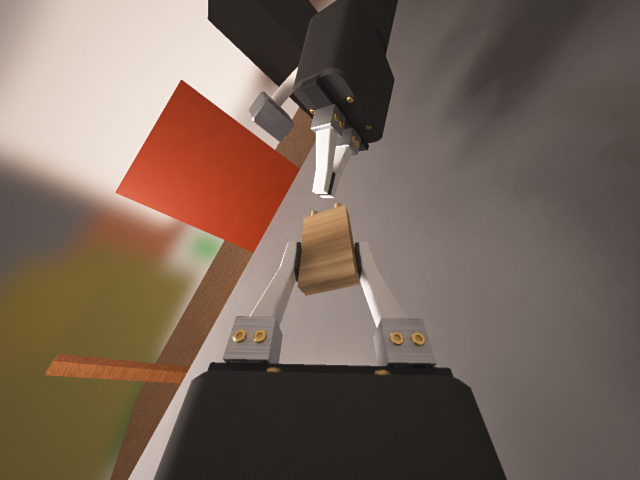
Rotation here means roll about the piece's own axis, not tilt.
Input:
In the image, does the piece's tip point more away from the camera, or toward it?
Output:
away
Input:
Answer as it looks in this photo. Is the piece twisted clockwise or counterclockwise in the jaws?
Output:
counterclockwise
